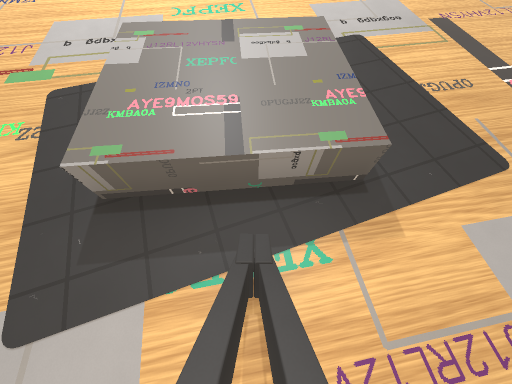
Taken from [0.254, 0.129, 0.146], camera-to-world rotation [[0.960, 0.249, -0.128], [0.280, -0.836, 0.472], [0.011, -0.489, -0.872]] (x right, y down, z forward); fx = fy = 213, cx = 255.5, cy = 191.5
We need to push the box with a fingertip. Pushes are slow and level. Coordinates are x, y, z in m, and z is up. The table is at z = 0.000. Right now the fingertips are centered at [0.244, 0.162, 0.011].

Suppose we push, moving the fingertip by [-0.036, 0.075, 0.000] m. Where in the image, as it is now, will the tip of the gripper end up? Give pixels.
[238, 149]

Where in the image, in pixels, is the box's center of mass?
[230, 93]

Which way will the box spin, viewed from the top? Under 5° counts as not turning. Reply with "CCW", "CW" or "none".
none
